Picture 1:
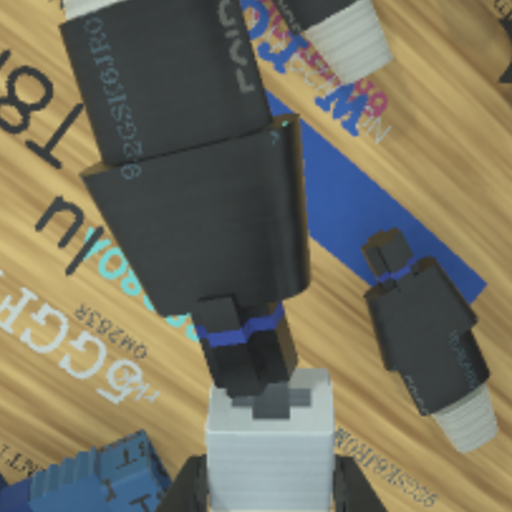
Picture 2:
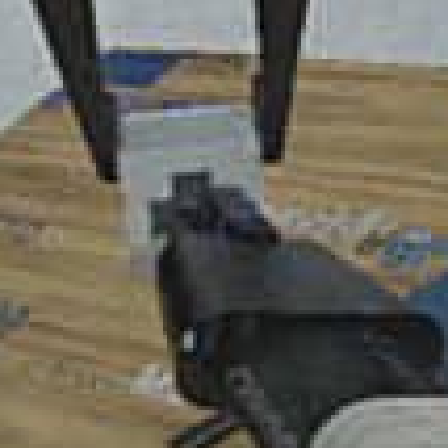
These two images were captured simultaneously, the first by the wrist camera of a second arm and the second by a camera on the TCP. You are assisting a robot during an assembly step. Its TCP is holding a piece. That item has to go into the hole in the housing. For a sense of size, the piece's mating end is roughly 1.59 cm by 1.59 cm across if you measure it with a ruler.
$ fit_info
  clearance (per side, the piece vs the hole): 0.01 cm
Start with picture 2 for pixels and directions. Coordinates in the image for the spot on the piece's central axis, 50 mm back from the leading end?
(320, 367)
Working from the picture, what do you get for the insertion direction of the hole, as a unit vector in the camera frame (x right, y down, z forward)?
[-0.21, -0.44, 0.87]
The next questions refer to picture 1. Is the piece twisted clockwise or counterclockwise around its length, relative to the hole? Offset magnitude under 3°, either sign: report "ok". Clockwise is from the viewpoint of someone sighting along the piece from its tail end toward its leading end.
Clockwise
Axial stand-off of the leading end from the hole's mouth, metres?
0.004 m
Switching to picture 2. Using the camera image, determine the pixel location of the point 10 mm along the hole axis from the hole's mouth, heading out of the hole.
(196, 236)
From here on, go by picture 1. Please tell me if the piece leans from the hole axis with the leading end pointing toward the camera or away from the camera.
Toward
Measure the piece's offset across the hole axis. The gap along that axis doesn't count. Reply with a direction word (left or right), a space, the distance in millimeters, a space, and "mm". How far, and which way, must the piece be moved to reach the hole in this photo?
right 3 mm
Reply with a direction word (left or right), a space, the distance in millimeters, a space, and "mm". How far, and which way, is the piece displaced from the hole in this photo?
left 3 mm
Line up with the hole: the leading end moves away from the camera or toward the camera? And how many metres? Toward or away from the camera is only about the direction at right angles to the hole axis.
Toward, 0.001 m
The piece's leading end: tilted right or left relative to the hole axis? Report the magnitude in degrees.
Right, 15.3°
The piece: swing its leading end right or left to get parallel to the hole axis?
Left
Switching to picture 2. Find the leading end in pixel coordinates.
(211, 226)
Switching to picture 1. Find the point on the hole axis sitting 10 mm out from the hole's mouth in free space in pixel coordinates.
(271, 353)
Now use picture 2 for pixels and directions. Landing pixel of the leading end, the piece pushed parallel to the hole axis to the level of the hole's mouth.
(210, 217)
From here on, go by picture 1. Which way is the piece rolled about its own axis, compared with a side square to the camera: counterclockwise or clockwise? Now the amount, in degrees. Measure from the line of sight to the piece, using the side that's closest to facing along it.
Clockwise, 25.3°
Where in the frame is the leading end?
(257, 376)
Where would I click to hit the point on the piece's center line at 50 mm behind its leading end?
(181, 133)
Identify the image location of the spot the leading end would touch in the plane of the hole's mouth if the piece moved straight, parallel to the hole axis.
(258, 395)
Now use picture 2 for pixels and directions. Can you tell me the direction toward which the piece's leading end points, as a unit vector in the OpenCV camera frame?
[-0.46, -0.45, 0.76]
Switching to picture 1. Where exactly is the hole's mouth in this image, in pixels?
(271, 397)
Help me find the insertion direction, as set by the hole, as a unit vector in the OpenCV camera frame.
[0.00, 0.88, 0.47]
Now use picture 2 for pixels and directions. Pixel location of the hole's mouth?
(194, 214)
